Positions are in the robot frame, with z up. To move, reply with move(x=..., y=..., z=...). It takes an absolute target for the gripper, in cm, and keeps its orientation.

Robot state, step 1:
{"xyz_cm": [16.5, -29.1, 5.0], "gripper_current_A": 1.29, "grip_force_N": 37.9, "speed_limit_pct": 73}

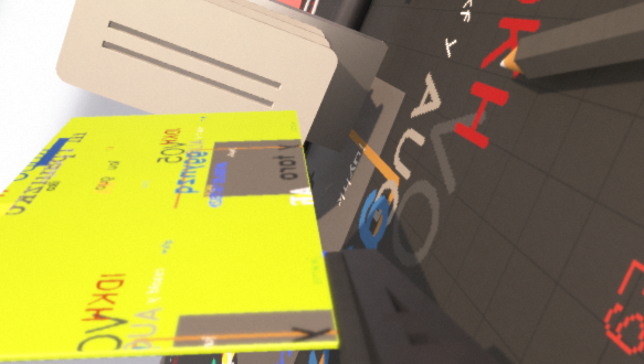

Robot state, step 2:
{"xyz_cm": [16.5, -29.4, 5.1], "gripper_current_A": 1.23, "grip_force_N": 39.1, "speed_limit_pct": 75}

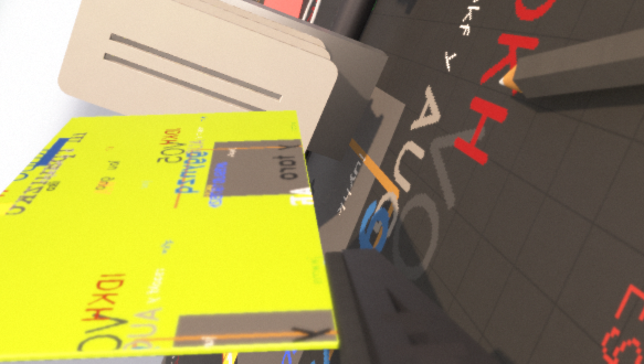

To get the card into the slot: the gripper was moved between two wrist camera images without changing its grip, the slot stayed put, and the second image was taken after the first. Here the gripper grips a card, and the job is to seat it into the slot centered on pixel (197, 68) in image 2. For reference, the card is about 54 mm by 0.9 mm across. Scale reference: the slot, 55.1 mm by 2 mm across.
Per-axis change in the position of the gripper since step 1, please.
[0.0, -0.3, 0.1]
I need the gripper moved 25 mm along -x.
move(x=14.0, y=-29.4, z=5.1)
